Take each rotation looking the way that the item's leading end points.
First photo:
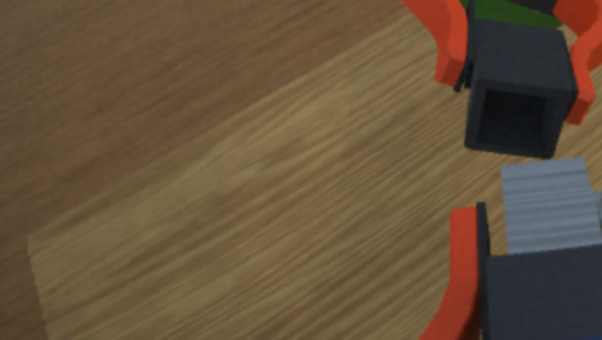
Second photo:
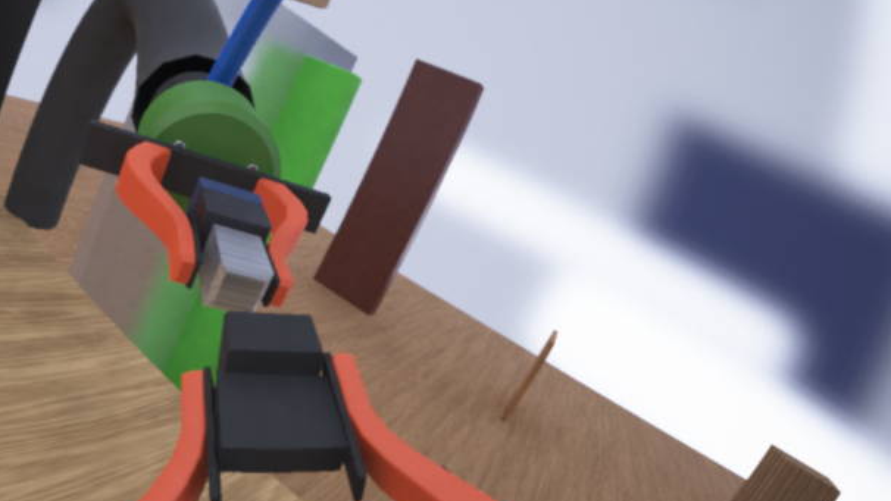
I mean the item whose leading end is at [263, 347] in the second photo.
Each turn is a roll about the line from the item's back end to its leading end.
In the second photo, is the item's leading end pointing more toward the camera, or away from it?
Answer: Away
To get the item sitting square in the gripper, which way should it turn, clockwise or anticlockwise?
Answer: Anticlockwise
